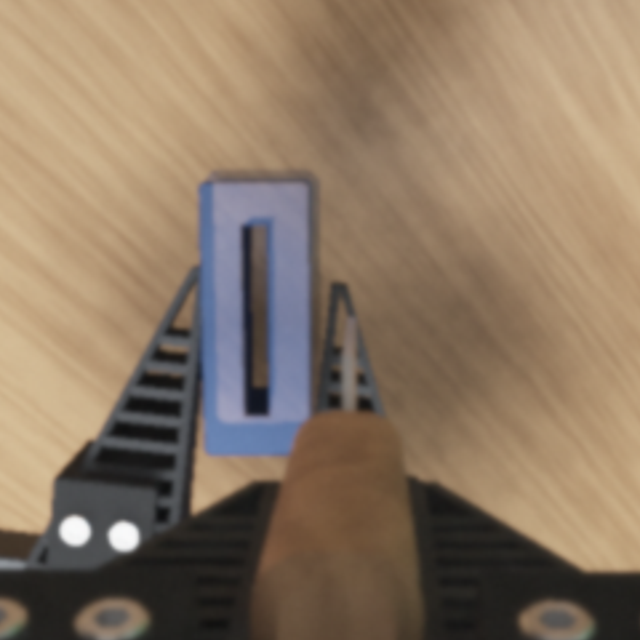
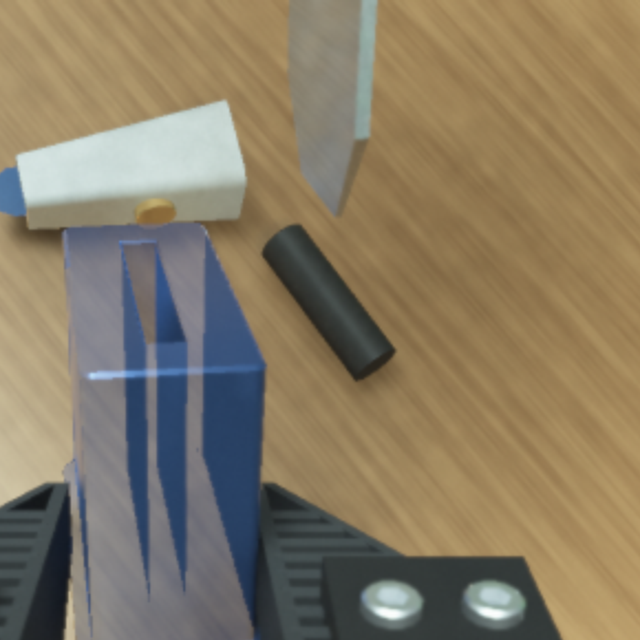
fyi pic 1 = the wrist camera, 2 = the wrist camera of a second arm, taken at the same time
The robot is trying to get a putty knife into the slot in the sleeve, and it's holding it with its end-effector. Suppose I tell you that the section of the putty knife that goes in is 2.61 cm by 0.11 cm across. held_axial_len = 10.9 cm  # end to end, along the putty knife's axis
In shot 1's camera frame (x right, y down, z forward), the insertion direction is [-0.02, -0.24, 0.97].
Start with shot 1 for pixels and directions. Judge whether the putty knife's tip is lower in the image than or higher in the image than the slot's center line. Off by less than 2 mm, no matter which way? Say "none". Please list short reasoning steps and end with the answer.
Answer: Tip at [352, 401], slot at [255, 321]
Gap along the axis ≈ 11.8 mm
Pushed straight in, it lands at [350, 389]
Its miss has a component of 67.6 px down in the image
Scale that way ≈ 6.57 px/mm
Offset = 67.6 / 6.57 = 10.3 mm
Answer: lower
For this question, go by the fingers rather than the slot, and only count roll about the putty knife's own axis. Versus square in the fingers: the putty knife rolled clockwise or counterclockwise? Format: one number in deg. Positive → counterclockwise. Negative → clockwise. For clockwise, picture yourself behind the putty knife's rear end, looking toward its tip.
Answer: 0
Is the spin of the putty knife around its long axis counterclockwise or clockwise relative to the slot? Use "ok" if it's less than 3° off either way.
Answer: ok
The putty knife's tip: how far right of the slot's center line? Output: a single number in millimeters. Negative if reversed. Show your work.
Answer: Tip at [352, 401], slot at [255, 321]
Gap along the axis ≈ 11.8 mm
Pushed straight in, it lands at [350, 389]
Its miss has a component of 94.5 px right
Scale that way ≈ 6.59 px/mm
Offset = 94.5 / 6.59 = 14.3 mm
Answer: 14.3
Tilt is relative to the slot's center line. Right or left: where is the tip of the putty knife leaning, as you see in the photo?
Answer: right
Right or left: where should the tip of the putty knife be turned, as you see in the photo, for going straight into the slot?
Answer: left
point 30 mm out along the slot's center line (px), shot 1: [244, 346]
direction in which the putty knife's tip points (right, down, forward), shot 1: [0.01, -0.24, 0.97]
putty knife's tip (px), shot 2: [320, 194]
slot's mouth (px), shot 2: [151, 286]
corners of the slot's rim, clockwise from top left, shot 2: [121, 241], [155, 240], [187, 340], [146, 342]
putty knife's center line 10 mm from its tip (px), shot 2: [324, 76]
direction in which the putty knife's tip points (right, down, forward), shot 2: [0.03, 0.85, 0.53]
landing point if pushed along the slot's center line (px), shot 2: [312, 318]
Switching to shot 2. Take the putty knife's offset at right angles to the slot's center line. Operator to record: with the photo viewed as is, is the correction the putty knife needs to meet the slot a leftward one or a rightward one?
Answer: Leftward
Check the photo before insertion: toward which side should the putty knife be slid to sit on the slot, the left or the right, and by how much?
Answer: The left, 15.8 mm
